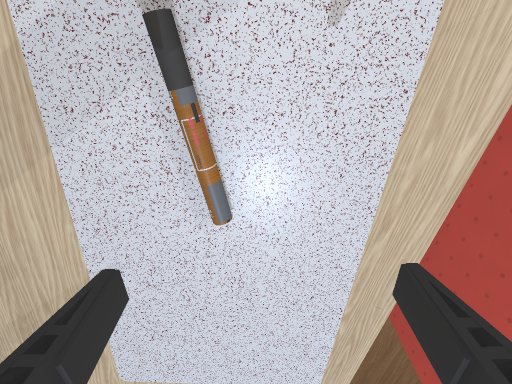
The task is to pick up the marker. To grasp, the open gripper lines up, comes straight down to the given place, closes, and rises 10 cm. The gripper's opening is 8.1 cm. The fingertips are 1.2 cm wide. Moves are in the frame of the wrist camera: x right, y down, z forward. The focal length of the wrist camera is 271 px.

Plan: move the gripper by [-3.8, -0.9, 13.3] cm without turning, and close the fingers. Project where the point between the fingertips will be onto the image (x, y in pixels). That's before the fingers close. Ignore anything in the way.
[209, 214]

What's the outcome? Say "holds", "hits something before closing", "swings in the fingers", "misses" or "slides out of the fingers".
holds

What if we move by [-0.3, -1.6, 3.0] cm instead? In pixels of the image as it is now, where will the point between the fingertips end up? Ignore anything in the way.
[250, 217]
